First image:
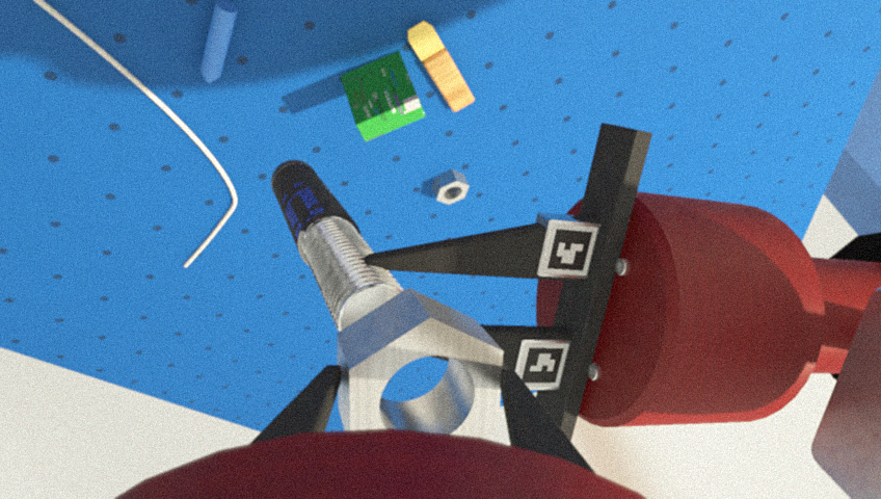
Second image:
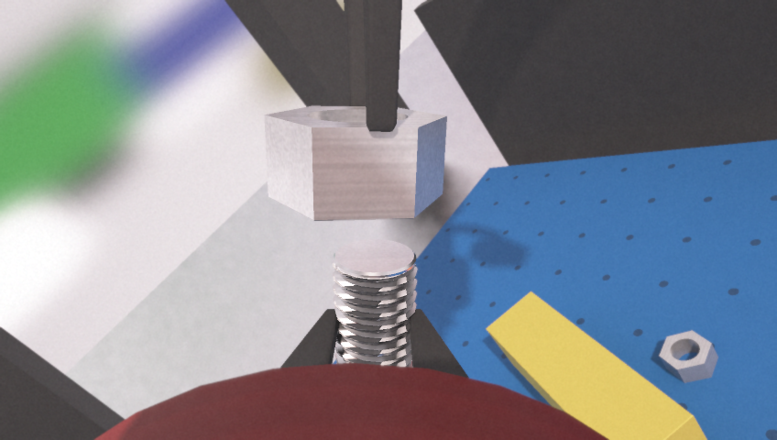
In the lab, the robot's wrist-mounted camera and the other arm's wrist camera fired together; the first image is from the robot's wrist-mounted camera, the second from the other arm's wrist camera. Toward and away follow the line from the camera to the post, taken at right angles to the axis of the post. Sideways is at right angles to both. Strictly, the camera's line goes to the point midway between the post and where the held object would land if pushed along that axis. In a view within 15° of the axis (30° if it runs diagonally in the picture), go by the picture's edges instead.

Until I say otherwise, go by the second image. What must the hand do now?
Swing the held component's back end 2° nearer to the camera, pivoting on its leading end. Move the held component 4 mm to the right and 4 mm further from the camera. Then slide it straight on.
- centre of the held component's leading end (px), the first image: (407, 362)
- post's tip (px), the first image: (376, 320)
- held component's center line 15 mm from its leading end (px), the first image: (425, 395)
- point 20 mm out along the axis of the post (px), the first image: (399, 358)
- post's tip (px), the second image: (374, 254)
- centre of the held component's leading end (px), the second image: (357, 196)
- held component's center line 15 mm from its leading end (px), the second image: (357, 125)
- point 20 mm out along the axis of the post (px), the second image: (374, 170)
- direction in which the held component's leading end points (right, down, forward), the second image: [-0.02, 0.95, 0.32]
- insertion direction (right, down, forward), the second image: [-0.01, 0.93, 0.37]
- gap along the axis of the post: 15 mm
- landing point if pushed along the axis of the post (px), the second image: (358, 261)
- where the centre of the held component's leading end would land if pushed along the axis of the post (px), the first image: (389, 333)
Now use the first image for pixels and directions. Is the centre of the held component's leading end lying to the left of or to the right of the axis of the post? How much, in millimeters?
right, 1 mm
